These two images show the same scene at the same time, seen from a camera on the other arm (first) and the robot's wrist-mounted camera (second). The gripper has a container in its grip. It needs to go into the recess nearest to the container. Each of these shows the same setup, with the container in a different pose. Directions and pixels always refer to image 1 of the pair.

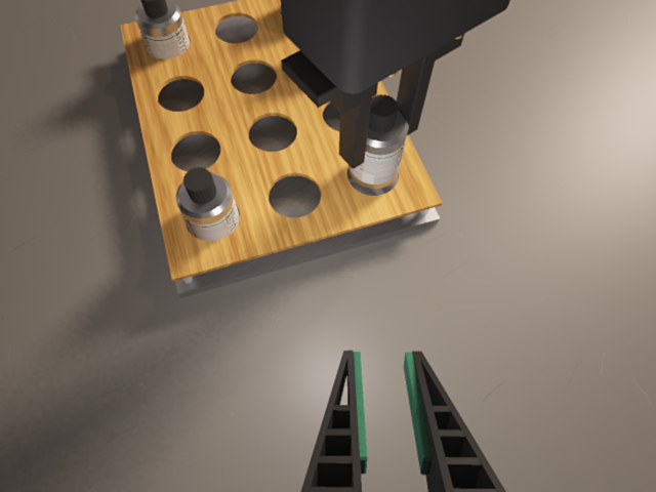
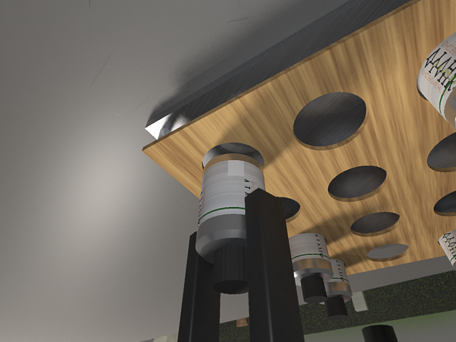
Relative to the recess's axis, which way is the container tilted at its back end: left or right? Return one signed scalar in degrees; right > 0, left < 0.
0
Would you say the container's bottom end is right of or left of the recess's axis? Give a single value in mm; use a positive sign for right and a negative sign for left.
0.0

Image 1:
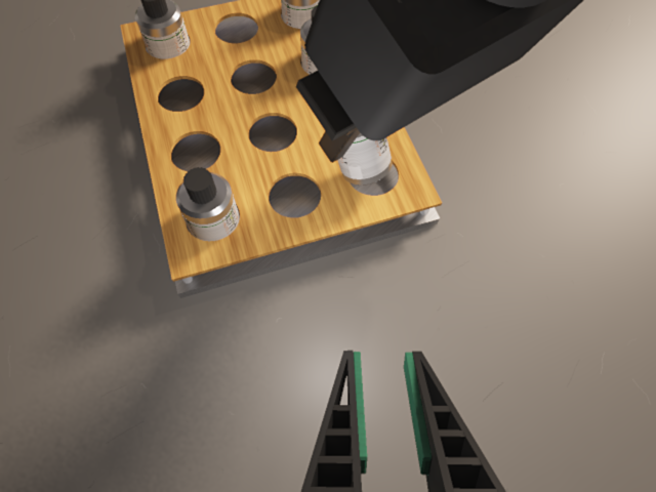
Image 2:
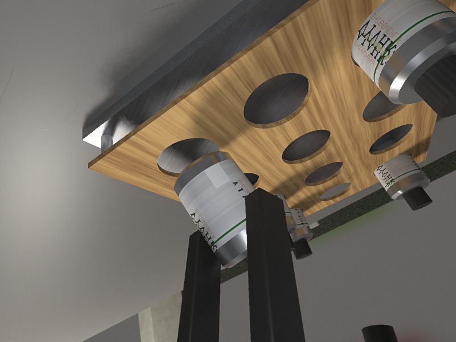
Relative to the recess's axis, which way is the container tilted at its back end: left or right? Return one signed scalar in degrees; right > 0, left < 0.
-17
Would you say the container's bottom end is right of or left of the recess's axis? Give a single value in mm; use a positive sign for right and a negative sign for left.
-3.4
